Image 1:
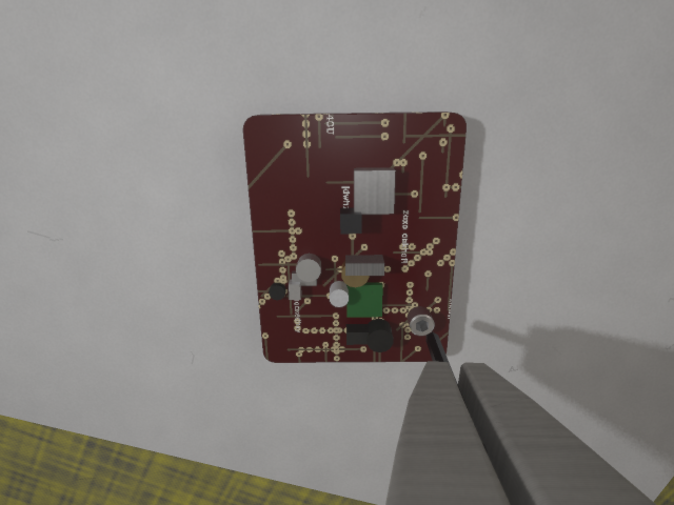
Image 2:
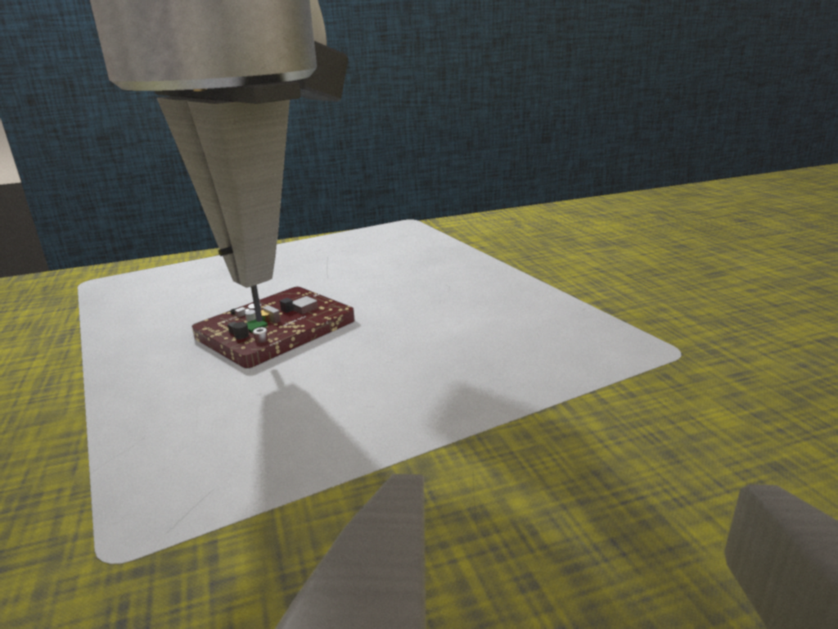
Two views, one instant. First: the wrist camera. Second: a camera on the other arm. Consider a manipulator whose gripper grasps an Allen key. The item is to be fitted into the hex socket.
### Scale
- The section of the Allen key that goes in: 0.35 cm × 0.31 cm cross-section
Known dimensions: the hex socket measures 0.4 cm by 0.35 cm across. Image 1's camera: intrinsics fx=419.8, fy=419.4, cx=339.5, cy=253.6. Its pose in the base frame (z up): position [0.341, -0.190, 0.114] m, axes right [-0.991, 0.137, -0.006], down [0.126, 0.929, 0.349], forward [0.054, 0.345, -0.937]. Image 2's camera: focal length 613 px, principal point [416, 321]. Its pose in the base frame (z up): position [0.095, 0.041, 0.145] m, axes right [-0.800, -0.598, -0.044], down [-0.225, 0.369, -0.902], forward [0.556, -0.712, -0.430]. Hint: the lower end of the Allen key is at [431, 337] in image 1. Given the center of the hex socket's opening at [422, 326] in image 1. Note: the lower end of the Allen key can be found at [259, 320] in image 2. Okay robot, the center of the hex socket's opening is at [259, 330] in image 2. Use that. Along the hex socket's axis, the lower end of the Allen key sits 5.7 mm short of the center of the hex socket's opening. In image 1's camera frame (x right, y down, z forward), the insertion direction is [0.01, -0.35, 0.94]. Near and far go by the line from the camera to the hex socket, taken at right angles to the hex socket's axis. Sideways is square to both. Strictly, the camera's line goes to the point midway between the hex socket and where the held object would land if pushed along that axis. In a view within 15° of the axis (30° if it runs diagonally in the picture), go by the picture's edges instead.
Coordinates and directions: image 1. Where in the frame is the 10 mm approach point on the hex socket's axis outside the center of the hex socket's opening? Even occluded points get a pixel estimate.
[429, 346]

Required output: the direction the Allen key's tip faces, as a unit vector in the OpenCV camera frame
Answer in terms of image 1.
[0.01, -0.35, 0.94]

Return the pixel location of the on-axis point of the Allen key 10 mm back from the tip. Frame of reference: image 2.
[256, 302]

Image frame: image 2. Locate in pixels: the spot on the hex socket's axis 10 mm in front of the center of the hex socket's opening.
[256, 312]

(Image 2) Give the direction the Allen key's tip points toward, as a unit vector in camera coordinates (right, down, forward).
[0.04, 0.90, 0.43]

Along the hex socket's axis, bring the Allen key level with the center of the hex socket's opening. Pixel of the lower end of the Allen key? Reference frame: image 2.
[261, 331]

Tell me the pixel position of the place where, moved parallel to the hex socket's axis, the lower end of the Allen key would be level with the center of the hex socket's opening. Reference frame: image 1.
[427, 326]

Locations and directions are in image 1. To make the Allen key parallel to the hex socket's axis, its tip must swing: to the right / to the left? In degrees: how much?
0 degrees

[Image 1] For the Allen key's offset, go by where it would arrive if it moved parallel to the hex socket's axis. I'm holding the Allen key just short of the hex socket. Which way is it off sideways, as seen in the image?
Right.

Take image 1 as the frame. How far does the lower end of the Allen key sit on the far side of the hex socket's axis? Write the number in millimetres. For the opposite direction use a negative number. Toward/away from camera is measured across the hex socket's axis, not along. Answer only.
0.5

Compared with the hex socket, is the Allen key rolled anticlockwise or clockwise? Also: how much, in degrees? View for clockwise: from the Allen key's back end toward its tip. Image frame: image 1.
Clockwise, 3 degrees
